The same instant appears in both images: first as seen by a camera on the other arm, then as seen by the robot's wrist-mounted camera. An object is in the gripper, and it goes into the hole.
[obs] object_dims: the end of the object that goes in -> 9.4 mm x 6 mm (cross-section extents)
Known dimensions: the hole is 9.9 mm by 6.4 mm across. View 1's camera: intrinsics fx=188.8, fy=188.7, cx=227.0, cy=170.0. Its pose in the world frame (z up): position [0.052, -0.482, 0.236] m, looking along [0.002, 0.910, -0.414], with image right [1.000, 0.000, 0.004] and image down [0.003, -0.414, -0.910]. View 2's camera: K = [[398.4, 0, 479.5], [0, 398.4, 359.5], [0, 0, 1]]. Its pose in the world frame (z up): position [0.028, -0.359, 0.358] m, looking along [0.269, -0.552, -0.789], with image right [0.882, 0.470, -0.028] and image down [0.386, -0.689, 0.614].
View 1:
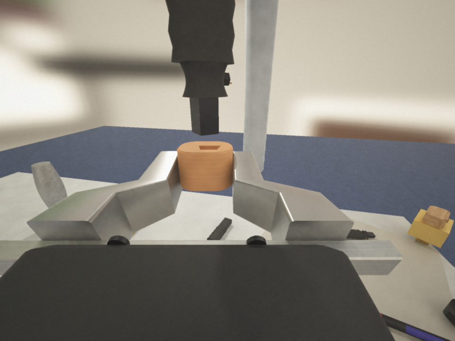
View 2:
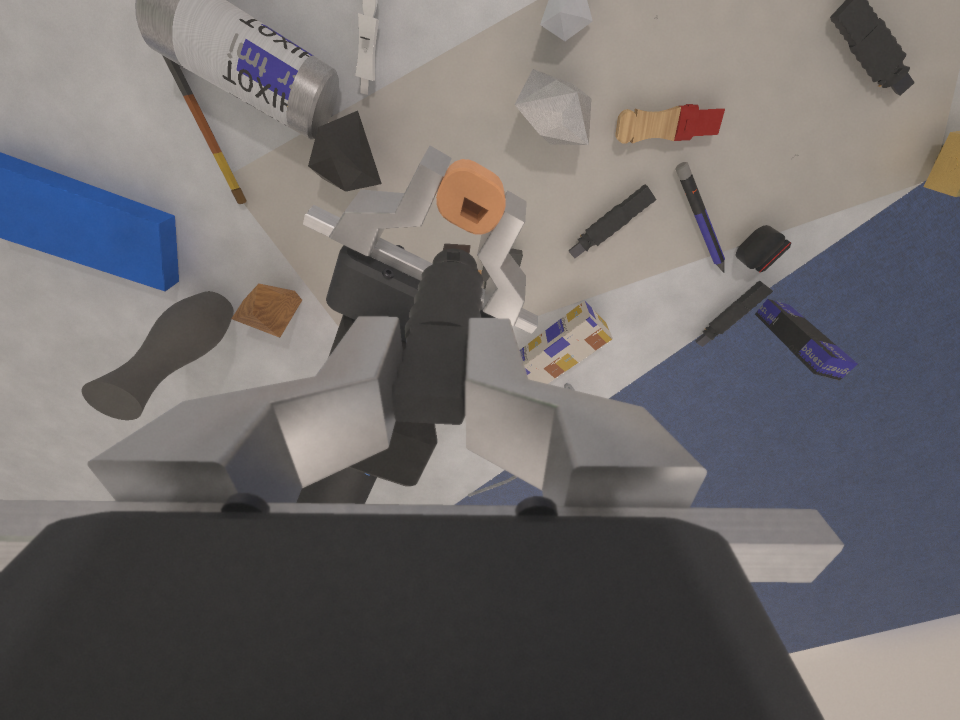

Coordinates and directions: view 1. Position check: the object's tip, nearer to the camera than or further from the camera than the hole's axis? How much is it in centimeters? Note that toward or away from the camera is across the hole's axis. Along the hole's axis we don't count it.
Nearer, 1.3 cm
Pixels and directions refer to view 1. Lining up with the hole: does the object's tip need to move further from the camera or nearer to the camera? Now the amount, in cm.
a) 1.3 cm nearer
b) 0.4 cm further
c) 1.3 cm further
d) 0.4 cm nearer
c
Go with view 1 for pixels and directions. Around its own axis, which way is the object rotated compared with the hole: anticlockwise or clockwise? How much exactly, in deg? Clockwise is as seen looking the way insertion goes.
Anticlockwise, 25 deg
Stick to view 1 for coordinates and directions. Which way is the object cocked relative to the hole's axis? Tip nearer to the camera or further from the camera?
Further
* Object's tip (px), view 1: [207, 133]
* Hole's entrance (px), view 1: [209, 147]
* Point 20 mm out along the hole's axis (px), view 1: [207, 98]
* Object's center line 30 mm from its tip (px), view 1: [202, 30]
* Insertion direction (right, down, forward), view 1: [0.00, 0.92, 0.38]
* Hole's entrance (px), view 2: [472, 211]
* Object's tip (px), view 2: [457, 251]
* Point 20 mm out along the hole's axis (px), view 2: [470, 229]
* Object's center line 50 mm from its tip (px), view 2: [443, 329]
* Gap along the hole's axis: 0.9 cm
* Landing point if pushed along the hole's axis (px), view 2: [458, 243]
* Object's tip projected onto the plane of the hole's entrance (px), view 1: [208, 156]
